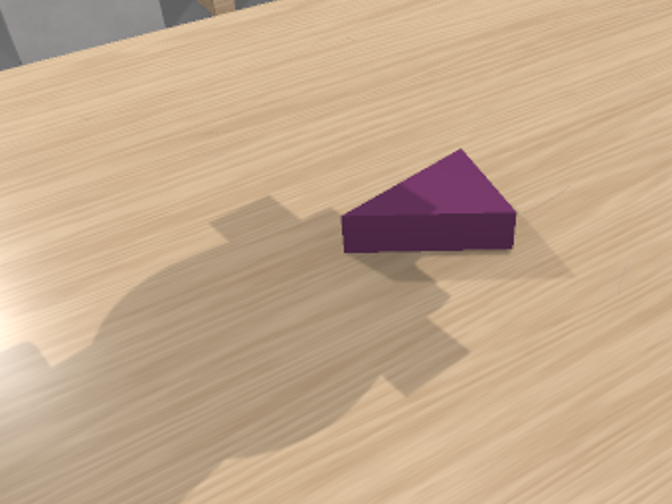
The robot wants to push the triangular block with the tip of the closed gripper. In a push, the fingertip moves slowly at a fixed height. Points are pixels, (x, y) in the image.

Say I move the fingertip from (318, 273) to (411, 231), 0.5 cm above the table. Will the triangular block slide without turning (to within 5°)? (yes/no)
no
